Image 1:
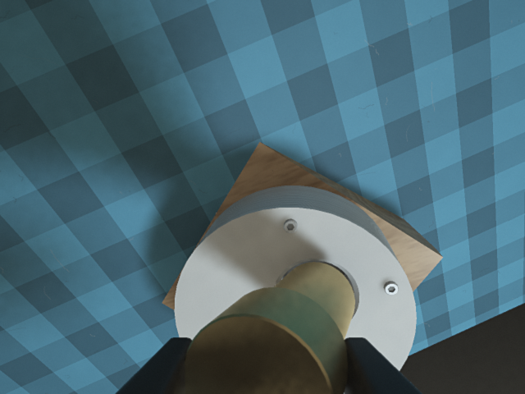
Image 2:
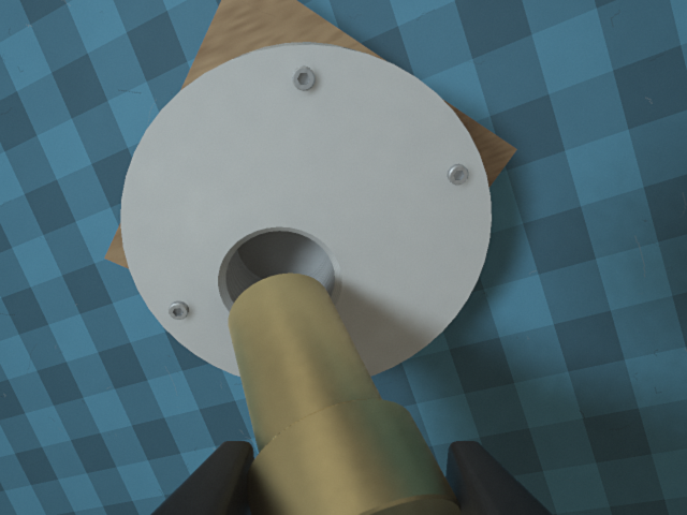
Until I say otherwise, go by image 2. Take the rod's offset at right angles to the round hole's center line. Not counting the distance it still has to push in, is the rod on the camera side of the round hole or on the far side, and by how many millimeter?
On the far side, 5 mm.

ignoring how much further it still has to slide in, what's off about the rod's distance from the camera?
it's too far

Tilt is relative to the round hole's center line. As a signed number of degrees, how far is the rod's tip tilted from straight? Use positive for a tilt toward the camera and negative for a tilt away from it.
+10°

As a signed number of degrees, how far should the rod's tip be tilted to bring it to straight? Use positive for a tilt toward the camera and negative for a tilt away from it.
-10°

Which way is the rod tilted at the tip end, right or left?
Left

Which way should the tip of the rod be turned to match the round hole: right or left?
Right
